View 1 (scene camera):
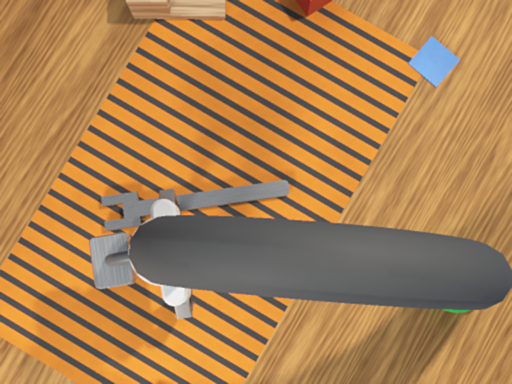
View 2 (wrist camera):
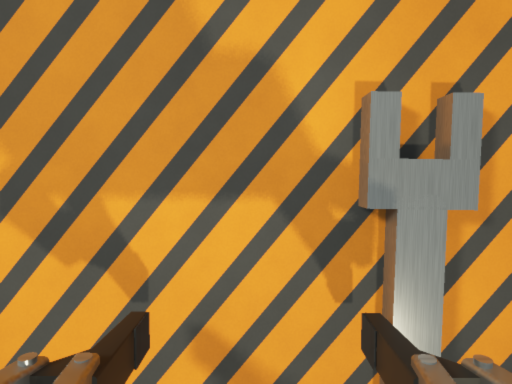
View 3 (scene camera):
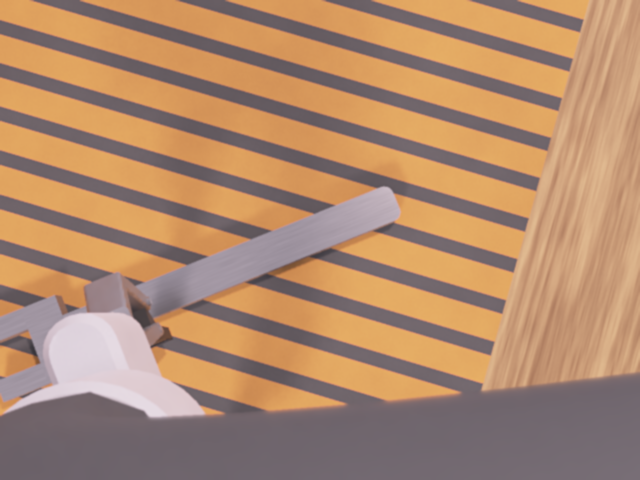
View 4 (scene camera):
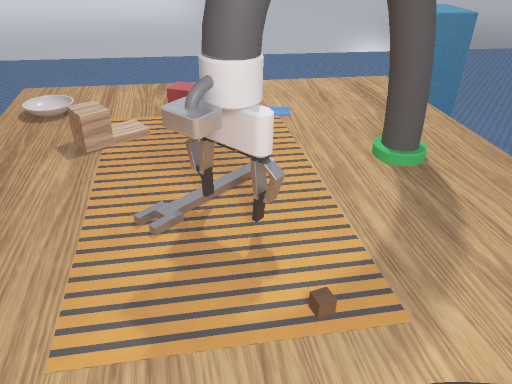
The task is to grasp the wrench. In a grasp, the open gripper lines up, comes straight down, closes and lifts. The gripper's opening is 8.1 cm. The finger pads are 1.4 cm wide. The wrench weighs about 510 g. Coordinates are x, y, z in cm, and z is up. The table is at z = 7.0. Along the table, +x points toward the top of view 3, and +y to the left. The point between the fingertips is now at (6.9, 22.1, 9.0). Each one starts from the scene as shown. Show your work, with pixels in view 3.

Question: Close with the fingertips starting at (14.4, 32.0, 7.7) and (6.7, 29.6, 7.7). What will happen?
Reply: Open fingertips: (17, 276) and (56, 416)
Their height above the table: 0.7 cm
Way in: clear.
The fingers overlap it by 0.5 cm from their tips.
Width at the pads: 4.5 cm
Once gripped, the pads press on it about 5° from head-on.
Weight: about 510 g
Center of mass: (177, 289), 8.3 cm horizontally from the middle of where it's gripped
That's more twist than the pads can resist.
Answer: It swings in the fingers, since they grip too far from its center of mass.

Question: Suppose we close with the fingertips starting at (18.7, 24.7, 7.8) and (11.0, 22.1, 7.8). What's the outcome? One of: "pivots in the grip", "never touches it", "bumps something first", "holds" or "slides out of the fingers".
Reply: Open fingertips: (149, 200) and (193, 338)
Their height above the table: 0.8 cm
Way in: clear.
The fingers overlap it by 0.4 cm from their tips.
Width at the pads: 2.0 cm
Once gripped, the pads press on it head-on.
Weight: about 510 g
Center of mass: (177, 289), 0.1 cm horizontally from the middle of where it's gripped
The pads can hold that.
Answer: holds

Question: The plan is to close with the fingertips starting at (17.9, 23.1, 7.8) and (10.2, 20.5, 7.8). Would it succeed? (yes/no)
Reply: Open fingertips: (176, 214) and (221, 351)
Their height above the table: 0.8 cm
Way in: clear.
The fingers overlap it by 0.4 cm from their tips.
Width at the pads: 2.0 cm
Once gripped, the pads press on it head-on.
Weight: about 510 g
Center of mass: (177, 289), 1.3 cm horizontally from the middle of where it's gripped
The pads can hold that.
Answer: yes

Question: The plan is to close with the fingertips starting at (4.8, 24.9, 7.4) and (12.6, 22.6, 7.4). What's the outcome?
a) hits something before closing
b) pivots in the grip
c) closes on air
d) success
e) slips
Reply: Open fingertips: (141, 449) and (185, 308)
Their height above the table: 0.4 cm
Way in: a finger hits the wrench at (179, 307).
Answer: a

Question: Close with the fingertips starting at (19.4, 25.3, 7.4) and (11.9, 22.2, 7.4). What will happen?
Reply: Open fingertips: (140, 188) and (193, 320)
Their height above the table: 0.4 cm
Way in: clear.
The fingers overlap it by 0.8 cm from their tips.
Width at the pads: 1.9 cm
Once gripped, the pads press on it head-on.
Weight: about 510 g
Center of mass: (177, 289), 0.1 cm horizontally from the middle of where it's gripped
The pads can hold that.
Answer: It's held firmly, and lifts cleanly.

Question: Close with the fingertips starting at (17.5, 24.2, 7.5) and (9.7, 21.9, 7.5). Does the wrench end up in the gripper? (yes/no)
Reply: Open fingertips: (158, 221) and (197, 360)
Their height above the table: 0.5 cm
Way in: clear.
The fingers overlap it by 0.7 cm from their tips.
Width at the pads: 2.0 cm
Once gripped, the pads press on it about 5° from head-on.
Weight: about 510 g
Center of mass: (177, 289), 0.1 cm horizontally from the middle of where it's gripped
The pads can hold that.
Answer: yes

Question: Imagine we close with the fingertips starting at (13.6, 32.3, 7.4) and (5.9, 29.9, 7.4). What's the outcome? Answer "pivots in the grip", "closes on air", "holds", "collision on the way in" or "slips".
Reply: Open fingertips: (13, 290) and (52, 431)
Their height above the table: 0.4 cm
Way in: clear.
The fingers overlap it by 0.8 cm from their tips.
Width at the pads: 4.5 cm
Once gripped, the pads press on it about 5° from head-on.
Weight: about 510 g
Center of mass: (177, 289), 8.7 cm horizontally from the middle of where it's gripped
That's more twist than the pads can resist.
Answer: pivots in the grip
